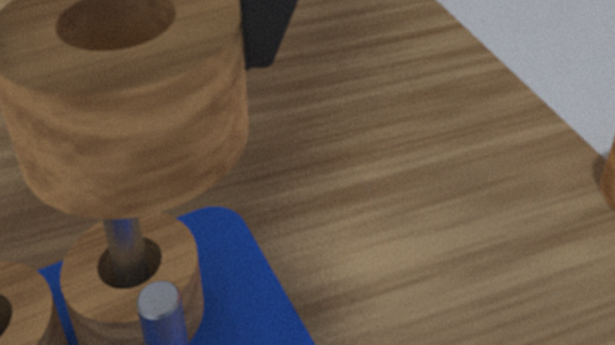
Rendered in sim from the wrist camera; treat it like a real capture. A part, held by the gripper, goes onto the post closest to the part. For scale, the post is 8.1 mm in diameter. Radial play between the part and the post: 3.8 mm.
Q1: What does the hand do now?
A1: It's lined up and straight, so push it straight on.
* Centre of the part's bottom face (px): (137, 134)
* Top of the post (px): (158, 297)
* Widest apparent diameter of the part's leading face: 231 px
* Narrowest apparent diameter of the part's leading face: 145 px
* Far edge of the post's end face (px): (155, 282)
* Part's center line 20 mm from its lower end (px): (117, 20)
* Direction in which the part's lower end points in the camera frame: [0.01, 0.85, 0.53]
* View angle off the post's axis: 37°
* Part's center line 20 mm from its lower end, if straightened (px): (117, 20)
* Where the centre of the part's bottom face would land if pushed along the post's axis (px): (168, 302)
